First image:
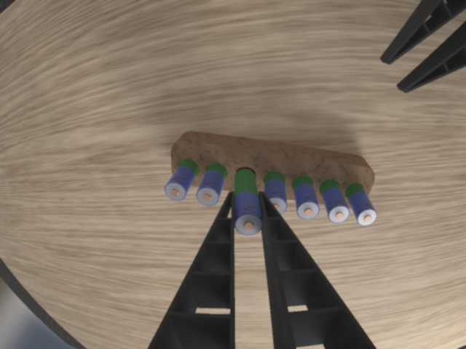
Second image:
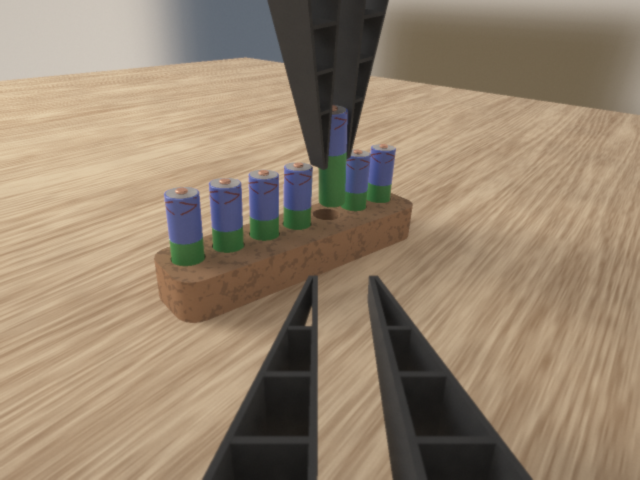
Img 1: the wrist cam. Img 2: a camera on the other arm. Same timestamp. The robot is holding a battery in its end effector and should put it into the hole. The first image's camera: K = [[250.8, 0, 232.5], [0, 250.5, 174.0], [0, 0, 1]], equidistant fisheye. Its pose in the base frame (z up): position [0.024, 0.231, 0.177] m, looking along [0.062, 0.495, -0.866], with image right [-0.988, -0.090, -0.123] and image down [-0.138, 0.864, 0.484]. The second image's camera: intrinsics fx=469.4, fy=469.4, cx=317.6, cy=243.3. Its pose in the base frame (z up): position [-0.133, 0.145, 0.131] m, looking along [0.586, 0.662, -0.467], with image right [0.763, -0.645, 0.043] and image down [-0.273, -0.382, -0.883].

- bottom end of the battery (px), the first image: (244, 178)
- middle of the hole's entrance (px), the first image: (245, 176)
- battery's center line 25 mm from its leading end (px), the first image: (246, 198)
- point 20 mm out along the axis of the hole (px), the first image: (243, 191)
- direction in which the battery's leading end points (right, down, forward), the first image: [0.00, -0.45, 0.89]
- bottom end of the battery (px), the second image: (331, 201)
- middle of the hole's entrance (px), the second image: (326, 214)
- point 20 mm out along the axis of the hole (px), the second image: (328, 179)
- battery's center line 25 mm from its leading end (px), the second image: (332, 158)
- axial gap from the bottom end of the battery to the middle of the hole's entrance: 9 mm
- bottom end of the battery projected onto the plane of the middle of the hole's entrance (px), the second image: (331, 216)
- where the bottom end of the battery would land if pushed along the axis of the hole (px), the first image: (245, 172)

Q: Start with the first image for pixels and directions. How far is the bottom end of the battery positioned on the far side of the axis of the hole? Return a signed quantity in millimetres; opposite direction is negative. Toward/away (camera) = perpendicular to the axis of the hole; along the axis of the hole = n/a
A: -3

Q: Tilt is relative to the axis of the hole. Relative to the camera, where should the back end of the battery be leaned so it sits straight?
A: Away from the camera

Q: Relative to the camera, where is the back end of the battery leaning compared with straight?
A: Toward the camera

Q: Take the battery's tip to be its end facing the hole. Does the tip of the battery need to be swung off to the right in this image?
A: Yes.

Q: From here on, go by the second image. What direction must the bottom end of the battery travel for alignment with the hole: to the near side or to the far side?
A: far side

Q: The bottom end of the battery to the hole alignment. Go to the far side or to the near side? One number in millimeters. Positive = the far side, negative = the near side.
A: +2
